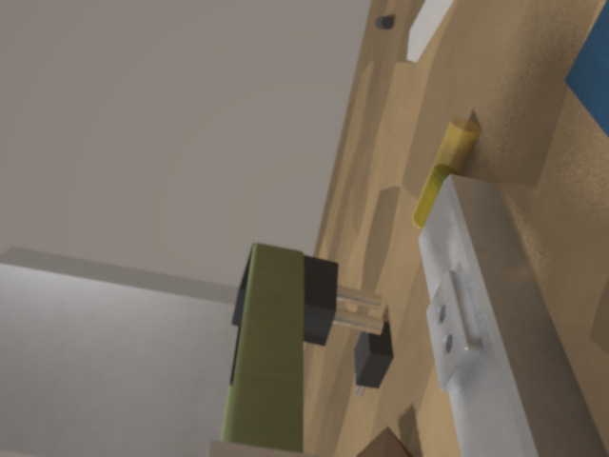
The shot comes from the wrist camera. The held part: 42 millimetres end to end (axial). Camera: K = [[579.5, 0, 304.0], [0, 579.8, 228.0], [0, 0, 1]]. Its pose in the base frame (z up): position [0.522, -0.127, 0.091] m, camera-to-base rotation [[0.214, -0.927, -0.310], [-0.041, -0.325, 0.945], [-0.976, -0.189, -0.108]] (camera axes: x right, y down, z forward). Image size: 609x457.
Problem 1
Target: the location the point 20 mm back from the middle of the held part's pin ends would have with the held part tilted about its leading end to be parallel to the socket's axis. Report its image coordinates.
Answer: (315, 302)
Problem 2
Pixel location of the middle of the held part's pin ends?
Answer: (380, 314)
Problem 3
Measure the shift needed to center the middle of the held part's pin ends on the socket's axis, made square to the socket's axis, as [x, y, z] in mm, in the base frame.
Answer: [-0.3, -0.8, 0.0]
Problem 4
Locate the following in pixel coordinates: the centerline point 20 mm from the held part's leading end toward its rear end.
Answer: (315, 299)
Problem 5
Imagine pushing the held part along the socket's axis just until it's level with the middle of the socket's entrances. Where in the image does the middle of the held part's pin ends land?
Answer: (443, 325)
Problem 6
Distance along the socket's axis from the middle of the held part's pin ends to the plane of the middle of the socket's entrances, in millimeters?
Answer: 20.0 mm
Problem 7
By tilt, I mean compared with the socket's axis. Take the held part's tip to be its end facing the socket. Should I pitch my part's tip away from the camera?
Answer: Yes.
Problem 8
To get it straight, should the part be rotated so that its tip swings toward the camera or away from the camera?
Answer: Away from the camera
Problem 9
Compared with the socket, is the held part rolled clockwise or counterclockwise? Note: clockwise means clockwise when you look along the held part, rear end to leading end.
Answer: counterclockwise
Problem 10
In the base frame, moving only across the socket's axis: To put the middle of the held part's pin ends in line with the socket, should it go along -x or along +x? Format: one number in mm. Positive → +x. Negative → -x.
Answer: -0.3
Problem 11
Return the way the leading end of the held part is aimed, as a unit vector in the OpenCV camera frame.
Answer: [0.97, 0.23, 0.04]
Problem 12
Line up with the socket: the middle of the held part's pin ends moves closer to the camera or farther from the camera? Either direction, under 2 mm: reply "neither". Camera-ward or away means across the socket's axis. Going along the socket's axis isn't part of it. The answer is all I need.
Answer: neither
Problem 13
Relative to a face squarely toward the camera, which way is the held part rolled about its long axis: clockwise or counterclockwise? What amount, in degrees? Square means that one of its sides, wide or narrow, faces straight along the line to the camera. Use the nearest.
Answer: 35° clockwise
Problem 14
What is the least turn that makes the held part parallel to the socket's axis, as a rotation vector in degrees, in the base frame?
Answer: [4, -1, 0]
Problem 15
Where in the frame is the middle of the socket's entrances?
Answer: (444, 327)
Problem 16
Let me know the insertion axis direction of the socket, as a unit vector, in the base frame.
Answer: [0.00, 0.00, -1.00]
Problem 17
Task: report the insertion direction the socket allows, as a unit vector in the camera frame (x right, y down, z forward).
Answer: [0.98, 0.19, 0.11]
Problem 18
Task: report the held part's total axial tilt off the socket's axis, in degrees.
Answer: 5
